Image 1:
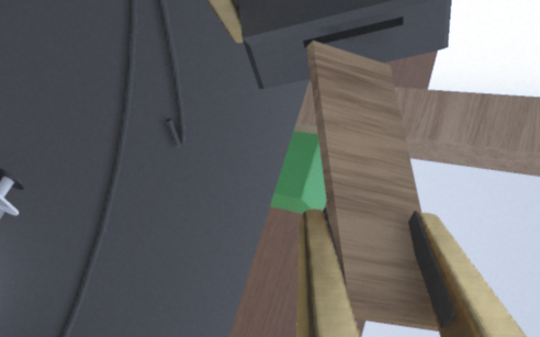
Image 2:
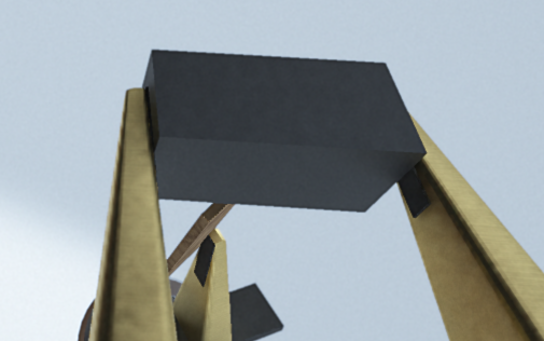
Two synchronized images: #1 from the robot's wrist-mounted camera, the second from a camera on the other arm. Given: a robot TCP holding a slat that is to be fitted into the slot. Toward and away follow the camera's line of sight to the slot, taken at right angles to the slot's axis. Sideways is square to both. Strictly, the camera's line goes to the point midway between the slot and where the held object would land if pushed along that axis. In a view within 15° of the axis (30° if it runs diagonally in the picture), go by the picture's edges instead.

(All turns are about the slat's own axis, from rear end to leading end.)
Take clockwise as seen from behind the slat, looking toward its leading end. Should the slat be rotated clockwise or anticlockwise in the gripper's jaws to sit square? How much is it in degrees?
22° anticlockwise
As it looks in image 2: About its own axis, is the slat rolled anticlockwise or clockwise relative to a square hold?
Anticlockwise
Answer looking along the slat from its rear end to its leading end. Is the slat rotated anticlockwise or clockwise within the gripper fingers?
Clockwise
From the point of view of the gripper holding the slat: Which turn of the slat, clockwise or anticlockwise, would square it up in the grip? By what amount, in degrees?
22° anticlockwise
